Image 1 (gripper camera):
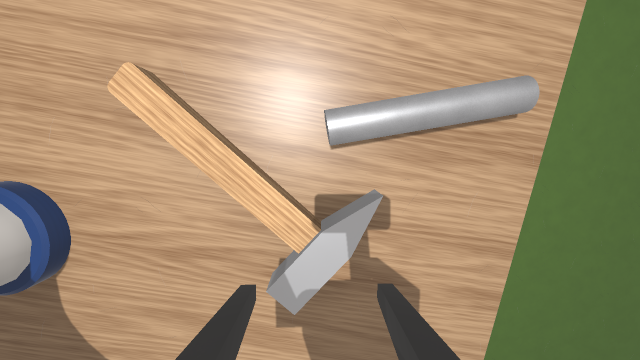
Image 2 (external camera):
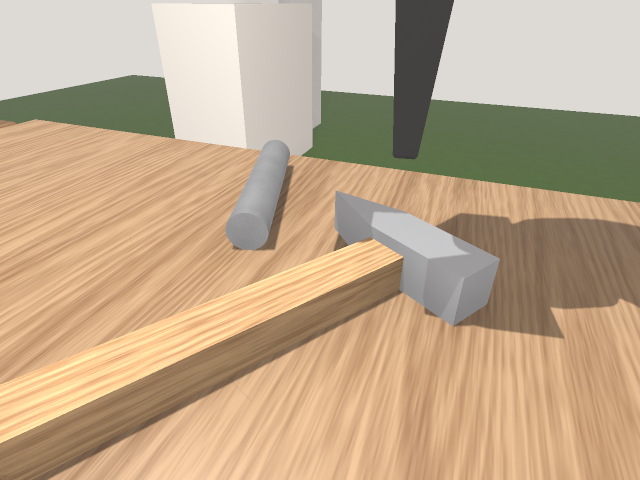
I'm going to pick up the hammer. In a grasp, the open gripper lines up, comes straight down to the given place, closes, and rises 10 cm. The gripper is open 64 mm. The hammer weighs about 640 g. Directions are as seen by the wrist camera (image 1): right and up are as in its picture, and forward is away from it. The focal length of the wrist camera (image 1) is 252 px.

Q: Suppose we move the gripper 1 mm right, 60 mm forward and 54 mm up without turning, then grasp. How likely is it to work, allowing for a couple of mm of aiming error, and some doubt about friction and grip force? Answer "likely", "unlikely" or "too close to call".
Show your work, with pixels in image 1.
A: Open fingertips: (276, 186) and (360, 186)
Their height above the table: 17 mm
Way in: a finger hits the hammer at (268, 192).
Answer: unlikely
